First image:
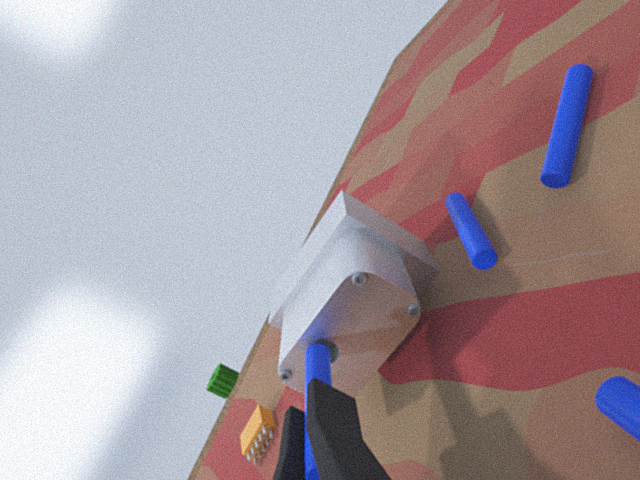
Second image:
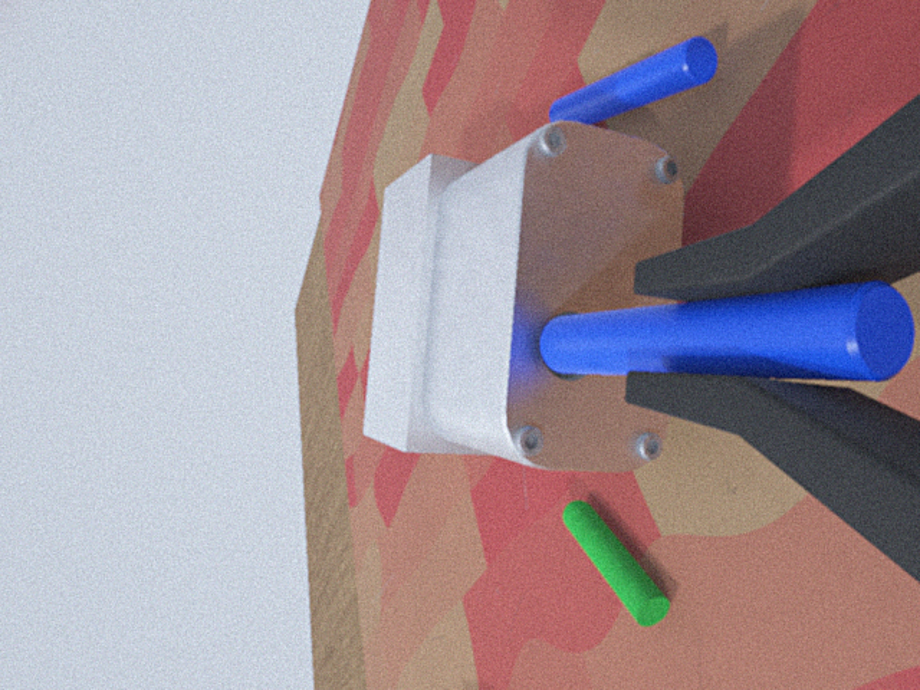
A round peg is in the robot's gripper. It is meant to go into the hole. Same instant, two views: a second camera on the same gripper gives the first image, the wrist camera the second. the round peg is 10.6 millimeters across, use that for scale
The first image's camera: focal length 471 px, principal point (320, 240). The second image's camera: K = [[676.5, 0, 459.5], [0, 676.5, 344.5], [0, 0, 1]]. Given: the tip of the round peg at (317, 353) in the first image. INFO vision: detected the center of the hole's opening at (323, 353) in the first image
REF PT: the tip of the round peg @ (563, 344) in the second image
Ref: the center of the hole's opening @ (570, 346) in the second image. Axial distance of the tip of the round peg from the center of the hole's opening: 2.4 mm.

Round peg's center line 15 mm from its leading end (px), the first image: (318, 376)
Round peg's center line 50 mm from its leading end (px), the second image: (790, 335)
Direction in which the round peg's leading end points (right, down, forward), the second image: [-0.40, 0.02, 0.92]
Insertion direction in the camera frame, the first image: [-0.01, -0.39, 0.92]
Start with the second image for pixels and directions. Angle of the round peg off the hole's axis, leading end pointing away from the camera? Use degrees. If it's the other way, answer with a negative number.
-1
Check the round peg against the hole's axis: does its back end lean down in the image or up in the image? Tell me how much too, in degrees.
Up, 1°
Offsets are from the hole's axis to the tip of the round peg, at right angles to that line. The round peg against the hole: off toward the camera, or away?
toward the camera
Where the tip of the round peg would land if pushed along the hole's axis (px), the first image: (317, 349)
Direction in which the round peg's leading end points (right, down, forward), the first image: [-0.03, -0.39, 0.92]
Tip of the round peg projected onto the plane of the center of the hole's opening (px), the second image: (556, 344)
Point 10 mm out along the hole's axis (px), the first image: (324, 367)
